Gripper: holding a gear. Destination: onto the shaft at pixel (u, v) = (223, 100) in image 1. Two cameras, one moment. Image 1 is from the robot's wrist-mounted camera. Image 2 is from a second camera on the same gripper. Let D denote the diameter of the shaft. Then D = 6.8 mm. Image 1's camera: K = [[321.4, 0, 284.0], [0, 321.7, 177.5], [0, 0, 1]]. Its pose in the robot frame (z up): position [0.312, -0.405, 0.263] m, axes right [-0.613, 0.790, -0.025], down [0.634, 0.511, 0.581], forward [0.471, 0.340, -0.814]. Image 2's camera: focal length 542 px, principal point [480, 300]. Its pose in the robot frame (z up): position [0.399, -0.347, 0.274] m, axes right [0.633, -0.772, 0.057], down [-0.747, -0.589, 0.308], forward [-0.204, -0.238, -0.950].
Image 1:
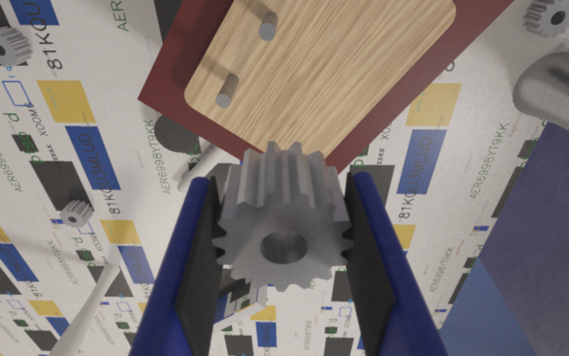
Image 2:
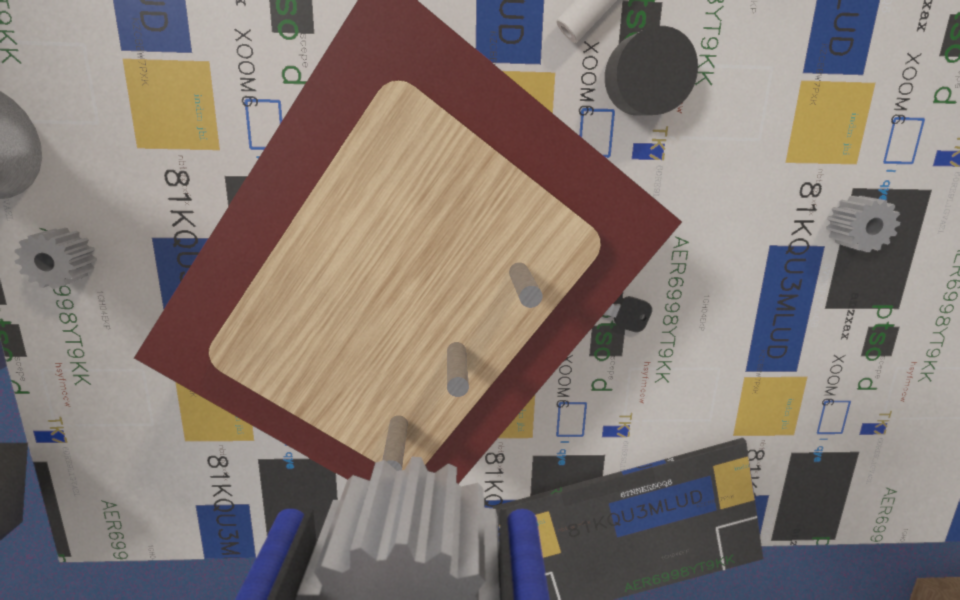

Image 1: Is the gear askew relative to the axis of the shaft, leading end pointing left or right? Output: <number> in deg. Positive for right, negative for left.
-3
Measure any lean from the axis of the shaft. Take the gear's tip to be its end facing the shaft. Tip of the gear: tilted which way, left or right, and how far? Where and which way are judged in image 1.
3° to the left
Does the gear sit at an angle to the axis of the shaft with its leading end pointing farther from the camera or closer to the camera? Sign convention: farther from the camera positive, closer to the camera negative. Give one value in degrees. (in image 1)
1
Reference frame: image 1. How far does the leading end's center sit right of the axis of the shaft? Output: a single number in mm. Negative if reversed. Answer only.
24
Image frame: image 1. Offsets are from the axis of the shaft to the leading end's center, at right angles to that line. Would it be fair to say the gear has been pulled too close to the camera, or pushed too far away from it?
pulled
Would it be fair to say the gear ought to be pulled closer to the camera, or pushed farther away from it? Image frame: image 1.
pushed
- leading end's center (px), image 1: [282, 190]
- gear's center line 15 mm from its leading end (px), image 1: [283, 239]
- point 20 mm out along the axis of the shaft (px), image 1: [214, 119]
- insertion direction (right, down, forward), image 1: [0.03, -0.58, 0.81]
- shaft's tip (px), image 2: [530, 296]
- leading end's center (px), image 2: [413, 529]
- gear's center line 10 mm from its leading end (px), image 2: [405, 582]
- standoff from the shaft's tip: 82 mm
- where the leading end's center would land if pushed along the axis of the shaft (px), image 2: [429, 334]
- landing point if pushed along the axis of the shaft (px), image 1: [287, 75]
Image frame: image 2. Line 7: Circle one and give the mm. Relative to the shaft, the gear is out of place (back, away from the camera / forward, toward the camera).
Back, away from the camera, 6 mm
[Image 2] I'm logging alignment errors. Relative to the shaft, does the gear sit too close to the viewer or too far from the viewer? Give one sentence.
It sits too far from the viewer.
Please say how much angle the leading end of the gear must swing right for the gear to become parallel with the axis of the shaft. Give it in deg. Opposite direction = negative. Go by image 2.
-3
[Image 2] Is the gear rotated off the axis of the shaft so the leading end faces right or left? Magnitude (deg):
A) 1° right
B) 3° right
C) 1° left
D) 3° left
B
